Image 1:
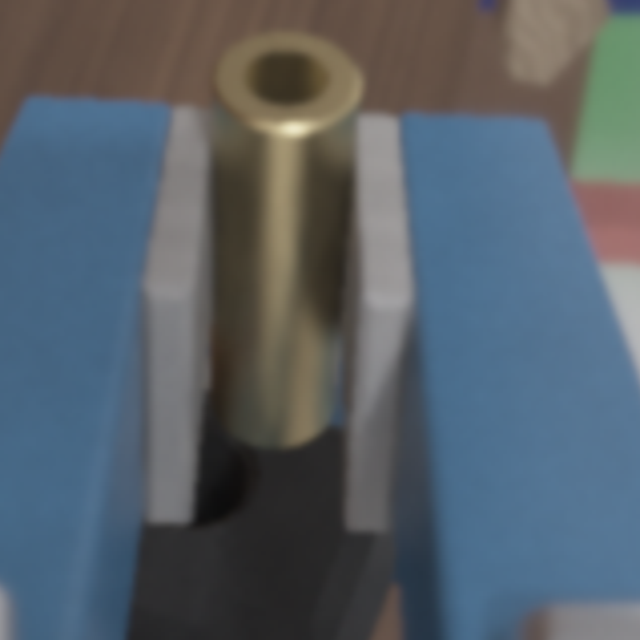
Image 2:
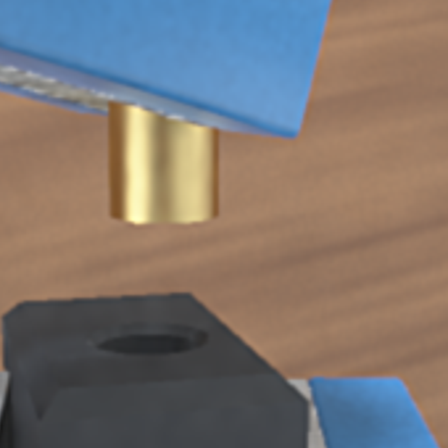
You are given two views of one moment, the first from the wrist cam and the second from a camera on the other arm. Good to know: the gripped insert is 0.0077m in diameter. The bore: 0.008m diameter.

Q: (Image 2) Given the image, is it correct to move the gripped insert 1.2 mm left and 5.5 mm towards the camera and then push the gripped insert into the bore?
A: No. That move goes the wrong way. Shift the gripped insert 1.2 mm left and 5.5 mm away from the camera. Then slide it straight in.
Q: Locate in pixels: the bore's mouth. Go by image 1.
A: (189, 472)
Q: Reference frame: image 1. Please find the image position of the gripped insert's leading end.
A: (273, 397)
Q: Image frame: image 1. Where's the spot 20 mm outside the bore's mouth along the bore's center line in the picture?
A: (186, 265)
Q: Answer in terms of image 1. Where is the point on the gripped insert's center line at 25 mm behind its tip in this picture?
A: (286, 87)
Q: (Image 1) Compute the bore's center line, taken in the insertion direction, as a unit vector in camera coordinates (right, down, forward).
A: [-0.04, 0.77, 0.63]
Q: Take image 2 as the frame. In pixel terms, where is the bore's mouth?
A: (148, 338)
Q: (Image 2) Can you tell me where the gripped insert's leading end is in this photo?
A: (164, 214)
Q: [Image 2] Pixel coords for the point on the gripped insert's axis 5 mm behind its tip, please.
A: (163, 143)
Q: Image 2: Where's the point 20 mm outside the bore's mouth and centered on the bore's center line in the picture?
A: (146, 73)
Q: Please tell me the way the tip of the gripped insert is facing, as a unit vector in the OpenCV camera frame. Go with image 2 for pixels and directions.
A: [0.01, 0.97, 0.22]
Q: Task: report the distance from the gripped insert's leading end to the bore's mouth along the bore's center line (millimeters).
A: 10.4 mm
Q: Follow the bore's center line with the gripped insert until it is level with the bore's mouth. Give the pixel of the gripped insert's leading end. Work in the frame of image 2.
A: (164, 357)
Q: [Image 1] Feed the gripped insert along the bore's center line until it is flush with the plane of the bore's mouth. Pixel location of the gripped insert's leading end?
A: (268, 497)
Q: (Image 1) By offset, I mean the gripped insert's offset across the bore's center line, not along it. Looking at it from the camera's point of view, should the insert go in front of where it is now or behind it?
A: behind
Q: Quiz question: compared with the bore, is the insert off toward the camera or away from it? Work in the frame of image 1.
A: Toward it
